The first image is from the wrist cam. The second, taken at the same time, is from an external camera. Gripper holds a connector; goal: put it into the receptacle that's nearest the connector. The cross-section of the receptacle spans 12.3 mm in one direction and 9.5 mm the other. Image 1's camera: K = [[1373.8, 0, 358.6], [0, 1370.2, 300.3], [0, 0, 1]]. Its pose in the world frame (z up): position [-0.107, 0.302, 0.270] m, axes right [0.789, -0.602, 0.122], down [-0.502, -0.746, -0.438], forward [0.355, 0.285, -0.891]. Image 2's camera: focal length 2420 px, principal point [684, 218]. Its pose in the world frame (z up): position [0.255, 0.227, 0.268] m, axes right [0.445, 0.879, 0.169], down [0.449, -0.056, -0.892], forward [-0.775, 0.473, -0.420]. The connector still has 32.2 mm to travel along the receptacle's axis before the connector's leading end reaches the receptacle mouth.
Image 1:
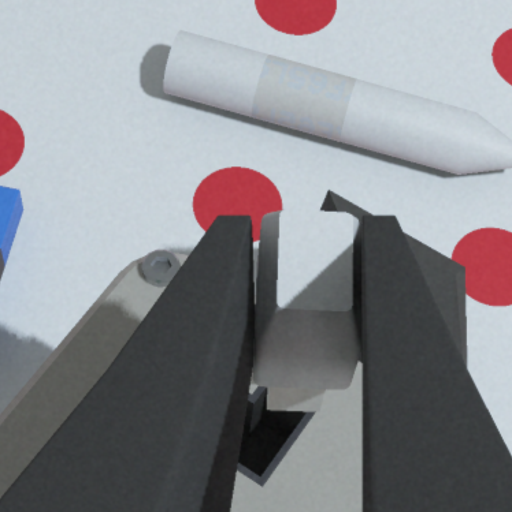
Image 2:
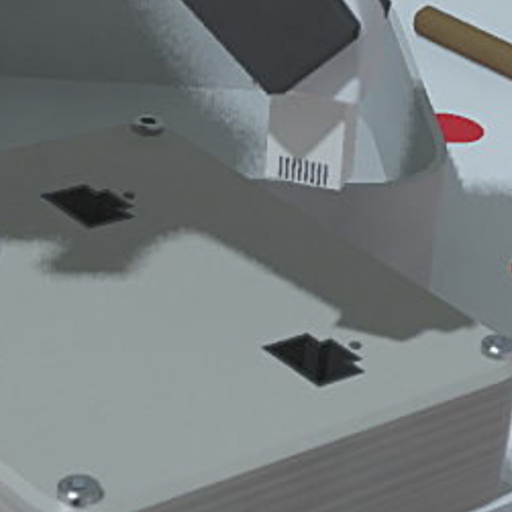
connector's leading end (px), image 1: [294, 368]
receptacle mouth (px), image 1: [263, 431]
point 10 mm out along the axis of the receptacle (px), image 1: [267, 406]
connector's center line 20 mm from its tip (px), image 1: [306, 305]
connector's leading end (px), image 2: [309, 176]
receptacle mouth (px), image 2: [313, 359]
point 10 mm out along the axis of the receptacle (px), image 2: [319, 304]
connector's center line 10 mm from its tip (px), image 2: [313, 115]
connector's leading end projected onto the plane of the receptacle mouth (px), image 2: [287, 360]
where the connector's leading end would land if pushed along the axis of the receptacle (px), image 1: [276, 454]

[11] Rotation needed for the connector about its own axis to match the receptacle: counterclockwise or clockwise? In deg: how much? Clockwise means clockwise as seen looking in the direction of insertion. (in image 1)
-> 32° clockwise

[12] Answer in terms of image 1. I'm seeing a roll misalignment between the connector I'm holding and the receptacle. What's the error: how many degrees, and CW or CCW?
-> 32° CCW

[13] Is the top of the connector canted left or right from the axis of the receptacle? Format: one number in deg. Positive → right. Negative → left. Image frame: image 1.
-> 0

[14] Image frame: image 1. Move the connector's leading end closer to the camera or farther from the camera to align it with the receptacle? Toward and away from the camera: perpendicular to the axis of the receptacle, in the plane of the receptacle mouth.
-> farther

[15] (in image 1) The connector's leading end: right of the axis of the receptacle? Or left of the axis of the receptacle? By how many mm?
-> 3 mm right

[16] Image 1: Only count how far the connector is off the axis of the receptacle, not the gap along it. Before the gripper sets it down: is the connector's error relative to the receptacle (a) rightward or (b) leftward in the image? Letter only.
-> a

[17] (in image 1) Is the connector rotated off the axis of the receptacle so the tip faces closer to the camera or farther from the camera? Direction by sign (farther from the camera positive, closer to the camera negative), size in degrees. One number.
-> +3

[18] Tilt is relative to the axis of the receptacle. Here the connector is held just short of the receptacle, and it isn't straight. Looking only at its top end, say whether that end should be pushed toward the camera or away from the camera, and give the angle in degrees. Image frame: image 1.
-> Away from the camera, 3°

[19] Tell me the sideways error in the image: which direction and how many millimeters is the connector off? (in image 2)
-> Left, 4 mm

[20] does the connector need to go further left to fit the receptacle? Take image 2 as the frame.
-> no

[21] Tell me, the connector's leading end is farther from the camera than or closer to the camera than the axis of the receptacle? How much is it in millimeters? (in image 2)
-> 1 mm closer

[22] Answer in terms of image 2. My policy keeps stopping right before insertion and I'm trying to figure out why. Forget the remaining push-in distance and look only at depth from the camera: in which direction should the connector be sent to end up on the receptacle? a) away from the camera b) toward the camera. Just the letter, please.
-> a
